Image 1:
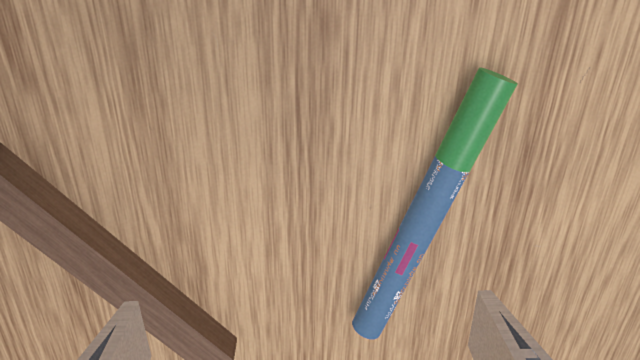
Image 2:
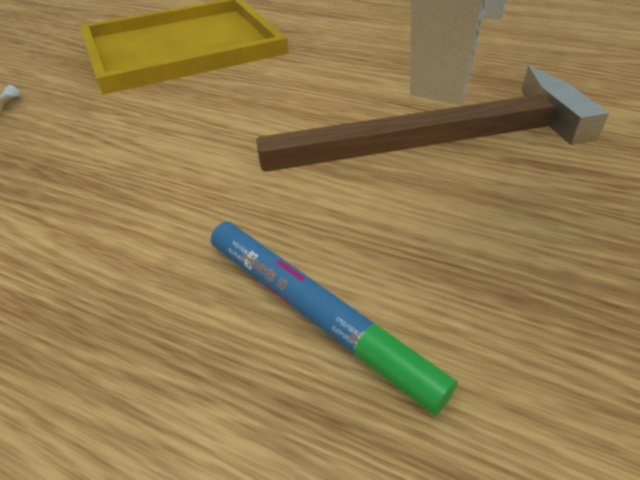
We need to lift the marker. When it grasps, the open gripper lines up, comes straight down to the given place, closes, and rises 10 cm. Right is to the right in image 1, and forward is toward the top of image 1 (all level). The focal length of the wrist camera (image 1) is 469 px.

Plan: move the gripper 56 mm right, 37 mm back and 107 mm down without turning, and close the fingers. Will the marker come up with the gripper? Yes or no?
Yes

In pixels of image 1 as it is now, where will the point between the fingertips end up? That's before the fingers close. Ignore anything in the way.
(426, 211)

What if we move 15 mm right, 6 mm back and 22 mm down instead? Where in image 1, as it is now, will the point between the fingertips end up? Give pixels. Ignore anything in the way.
(363, 279)

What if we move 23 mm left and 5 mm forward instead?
(201, 309)

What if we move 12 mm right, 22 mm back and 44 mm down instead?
(345, 274)

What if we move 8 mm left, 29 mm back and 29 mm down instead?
(283, 324)
